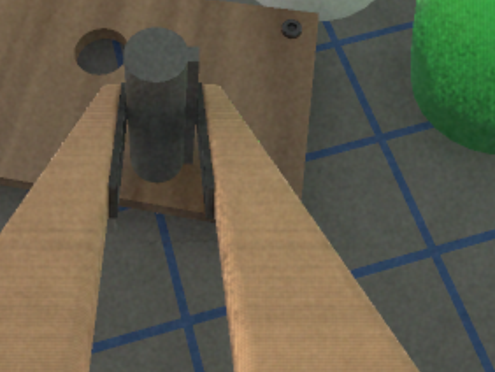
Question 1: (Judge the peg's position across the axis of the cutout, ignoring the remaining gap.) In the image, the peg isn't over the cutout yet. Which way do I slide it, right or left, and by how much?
Left, 7.1 mm
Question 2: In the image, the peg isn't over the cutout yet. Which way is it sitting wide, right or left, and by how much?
Right, 7.1 mm
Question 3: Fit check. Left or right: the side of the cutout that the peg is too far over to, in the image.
Right
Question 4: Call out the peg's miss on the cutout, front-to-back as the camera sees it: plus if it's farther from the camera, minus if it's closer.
-27.2 mm
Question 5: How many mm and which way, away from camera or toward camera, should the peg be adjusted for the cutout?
27.2 mm away from the camera.
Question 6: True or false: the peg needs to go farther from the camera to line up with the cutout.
True
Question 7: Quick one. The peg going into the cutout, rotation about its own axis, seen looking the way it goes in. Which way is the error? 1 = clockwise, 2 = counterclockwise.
2
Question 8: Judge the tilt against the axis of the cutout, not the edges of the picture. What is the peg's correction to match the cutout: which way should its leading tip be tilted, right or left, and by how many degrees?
Right, 4 degrees
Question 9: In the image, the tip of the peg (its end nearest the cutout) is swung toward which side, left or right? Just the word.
left
